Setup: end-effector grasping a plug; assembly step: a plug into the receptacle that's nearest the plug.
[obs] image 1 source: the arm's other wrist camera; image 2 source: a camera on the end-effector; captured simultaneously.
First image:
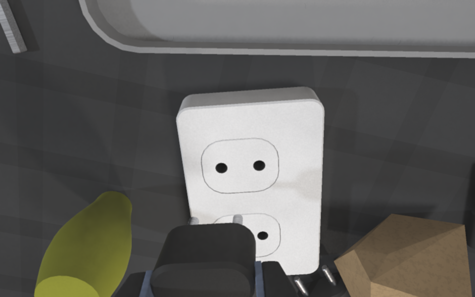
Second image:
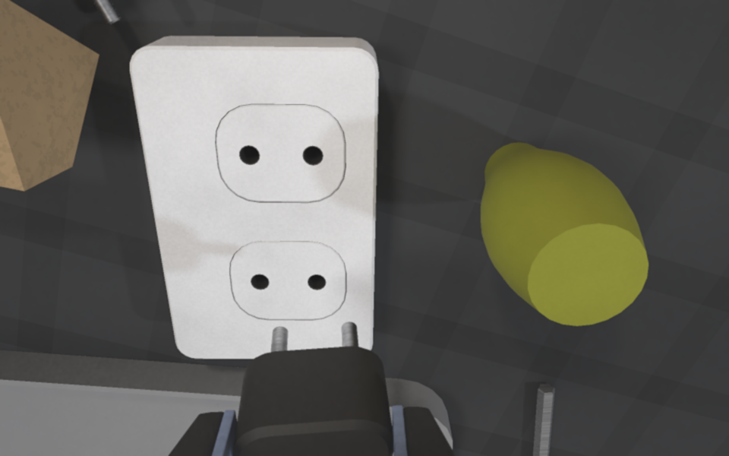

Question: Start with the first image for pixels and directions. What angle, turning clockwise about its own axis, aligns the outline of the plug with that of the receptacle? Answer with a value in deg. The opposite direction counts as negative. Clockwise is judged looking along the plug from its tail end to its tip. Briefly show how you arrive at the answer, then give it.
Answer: Across its tip, its midline runs from (189, 220) to (242, 217)
Matched to the receptacle, that would run from (189, 219) to (242, 218)
So it's rolled about 2° counterclockwise
=> 2
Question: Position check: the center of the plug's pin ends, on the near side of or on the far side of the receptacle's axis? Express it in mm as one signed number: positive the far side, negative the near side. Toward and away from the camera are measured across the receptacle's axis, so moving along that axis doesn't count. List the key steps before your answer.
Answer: The first image: tip at (216, 219), receptacle at (240, 166)
The second image: tip at (314, 328), receptacle at (288, 282)
Let g be the gap along the axis, d the offset away from the first image's camera, and s the offset to the right in the first image
s ≈ -10.7 mm
In the first image it looks 22.0 mm out along the axis: 0.49 g + 0.87 d + 0.05 s = 22.0
In the second image it looks 11.2 mm out along the axis: 0.54 g - 0.83 d + 0.1 s = 11.2
Solving: g = 33.5 mm, d = 7.0 mm
=> 7.0
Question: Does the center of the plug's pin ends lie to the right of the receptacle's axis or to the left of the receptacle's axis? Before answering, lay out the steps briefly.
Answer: Tip at (216, 219), receptacle at (240, 166)
Gap along the axis ≈ 33.4 mm
Pushed straight in, it lands at (218, 178)
Its miss has a component of 21.2 px left
Scale that way ≈ 1.98 px/mm
Offset = 21.2 / 1.98 = 10.7 mm
=> left
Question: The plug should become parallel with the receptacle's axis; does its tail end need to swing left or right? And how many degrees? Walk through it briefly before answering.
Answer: Tip at (216, 219)
30 mm back along its center line: (206, 266)
If it were straight, that would be at (212, 271)
The difference has a component of 6.2 px left
At about 2.82 px/mm, that's 6.2 / 2.82 = 2.2 mm
Its tail end leans asin(2.2 / 30) = 4° that way, so its tip points right
=> right, 4 degrees
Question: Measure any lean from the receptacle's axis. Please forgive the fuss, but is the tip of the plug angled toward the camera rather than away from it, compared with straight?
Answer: No
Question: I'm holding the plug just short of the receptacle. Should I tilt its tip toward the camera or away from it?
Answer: Toward the camera.
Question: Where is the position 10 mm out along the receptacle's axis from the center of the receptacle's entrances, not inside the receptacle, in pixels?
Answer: (240, 177)
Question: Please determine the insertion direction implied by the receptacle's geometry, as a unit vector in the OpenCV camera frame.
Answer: [-0.01, -0.44, 0.90]
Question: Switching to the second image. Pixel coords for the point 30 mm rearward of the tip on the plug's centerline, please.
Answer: (314, 416)
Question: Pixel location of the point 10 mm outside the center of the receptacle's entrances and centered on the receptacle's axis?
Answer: (284, 298)
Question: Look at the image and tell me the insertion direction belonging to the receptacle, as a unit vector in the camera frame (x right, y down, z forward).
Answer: [-0.01, -0.44, 0.90]
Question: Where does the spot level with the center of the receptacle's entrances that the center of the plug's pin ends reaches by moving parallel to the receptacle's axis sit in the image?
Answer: (321, 267)
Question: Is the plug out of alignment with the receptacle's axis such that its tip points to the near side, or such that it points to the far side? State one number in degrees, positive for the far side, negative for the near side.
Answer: -4
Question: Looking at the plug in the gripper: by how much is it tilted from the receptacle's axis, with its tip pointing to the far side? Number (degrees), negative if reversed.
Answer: -4
